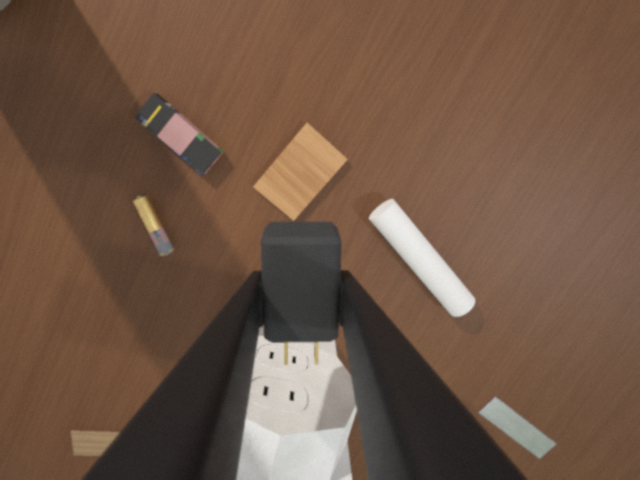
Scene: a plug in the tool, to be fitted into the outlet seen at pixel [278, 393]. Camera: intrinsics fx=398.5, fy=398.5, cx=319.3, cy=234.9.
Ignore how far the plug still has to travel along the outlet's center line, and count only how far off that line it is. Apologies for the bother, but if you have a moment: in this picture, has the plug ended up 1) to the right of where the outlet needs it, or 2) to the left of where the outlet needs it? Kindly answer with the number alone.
1
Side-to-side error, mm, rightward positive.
6.1 mm
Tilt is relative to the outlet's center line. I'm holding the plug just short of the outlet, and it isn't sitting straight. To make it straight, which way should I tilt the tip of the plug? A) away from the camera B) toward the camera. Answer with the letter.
B
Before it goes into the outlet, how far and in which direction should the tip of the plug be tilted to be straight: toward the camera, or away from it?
4° toward the camera
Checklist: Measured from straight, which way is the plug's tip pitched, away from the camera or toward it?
The tip is pitched 4° away from the camera.
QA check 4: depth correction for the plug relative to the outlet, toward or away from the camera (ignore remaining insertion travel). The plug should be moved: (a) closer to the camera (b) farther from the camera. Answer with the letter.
b
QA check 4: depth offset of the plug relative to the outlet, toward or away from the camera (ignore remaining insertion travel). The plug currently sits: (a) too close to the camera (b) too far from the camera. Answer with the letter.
a
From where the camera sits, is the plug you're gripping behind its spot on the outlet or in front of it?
In front
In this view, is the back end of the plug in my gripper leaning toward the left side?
Yes
